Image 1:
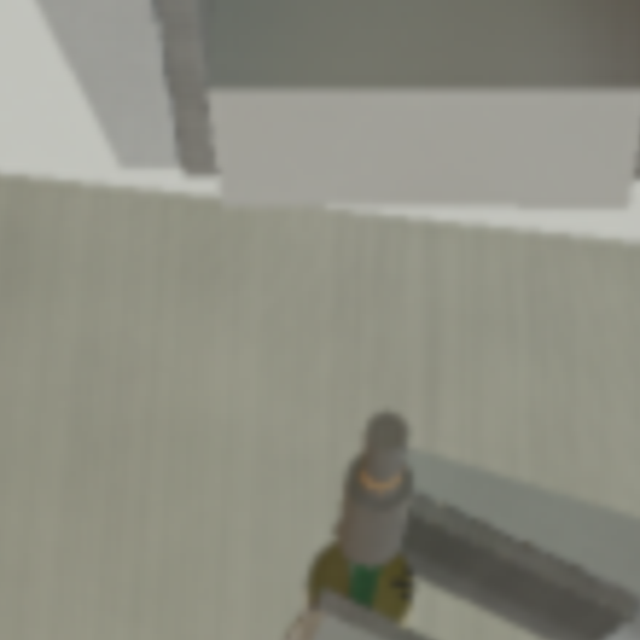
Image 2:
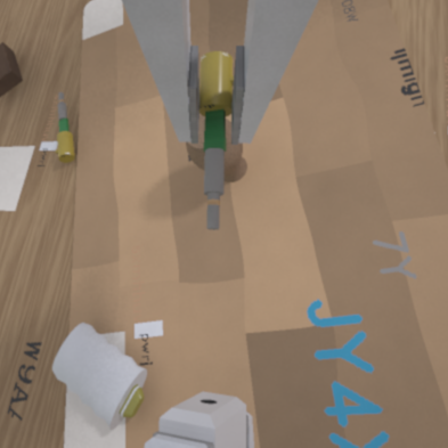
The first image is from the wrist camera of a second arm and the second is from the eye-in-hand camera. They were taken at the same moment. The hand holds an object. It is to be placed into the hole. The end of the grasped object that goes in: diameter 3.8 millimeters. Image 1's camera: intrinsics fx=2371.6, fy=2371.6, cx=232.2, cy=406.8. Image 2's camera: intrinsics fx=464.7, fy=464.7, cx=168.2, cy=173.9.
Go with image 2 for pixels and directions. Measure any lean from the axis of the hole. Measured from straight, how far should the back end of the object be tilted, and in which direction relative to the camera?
5°, toward the camera

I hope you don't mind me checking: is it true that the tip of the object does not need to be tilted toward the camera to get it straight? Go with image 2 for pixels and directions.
Yes

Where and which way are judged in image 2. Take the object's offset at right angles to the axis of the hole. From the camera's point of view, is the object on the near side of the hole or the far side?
The far side.
